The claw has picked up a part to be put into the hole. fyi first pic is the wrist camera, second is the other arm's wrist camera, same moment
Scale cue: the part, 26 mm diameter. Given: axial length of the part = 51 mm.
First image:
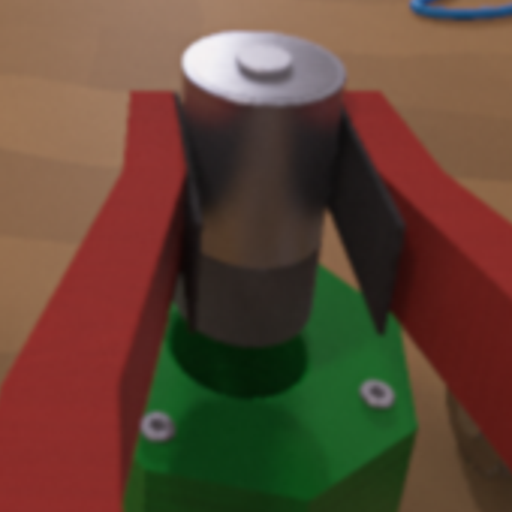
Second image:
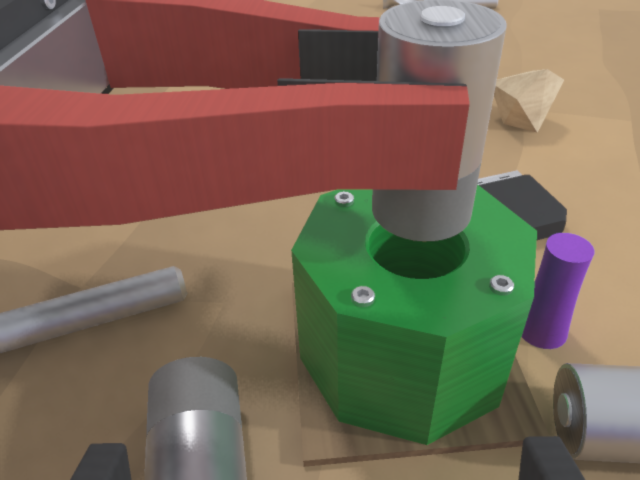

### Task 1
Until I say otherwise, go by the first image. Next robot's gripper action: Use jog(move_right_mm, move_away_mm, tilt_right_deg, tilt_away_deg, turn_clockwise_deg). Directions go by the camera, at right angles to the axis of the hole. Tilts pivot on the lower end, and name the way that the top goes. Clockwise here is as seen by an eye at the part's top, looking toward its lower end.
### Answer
jog(0.3, -0.1, 0, 0, 0)

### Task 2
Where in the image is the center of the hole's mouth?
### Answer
(238, 341)

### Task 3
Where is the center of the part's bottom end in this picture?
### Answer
(240, 297)

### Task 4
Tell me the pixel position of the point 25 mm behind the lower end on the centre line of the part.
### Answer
(251, 189)

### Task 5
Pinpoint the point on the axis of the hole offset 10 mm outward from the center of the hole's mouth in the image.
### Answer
(241, 302)

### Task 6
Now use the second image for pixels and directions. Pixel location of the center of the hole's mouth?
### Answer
(416, 242)

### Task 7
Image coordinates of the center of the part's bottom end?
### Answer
(421, 210)

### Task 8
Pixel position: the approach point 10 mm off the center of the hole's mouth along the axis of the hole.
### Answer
(419, 214)

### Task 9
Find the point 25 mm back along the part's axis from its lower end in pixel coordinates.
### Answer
(430, 126)

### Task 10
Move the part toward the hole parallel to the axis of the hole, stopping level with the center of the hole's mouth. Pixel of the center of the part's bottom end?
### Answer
(417, 242)

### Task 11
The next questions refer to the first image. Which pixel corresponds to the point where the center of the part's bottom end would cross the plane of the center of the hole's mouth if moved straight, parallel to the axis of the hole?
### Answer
(236, 341)
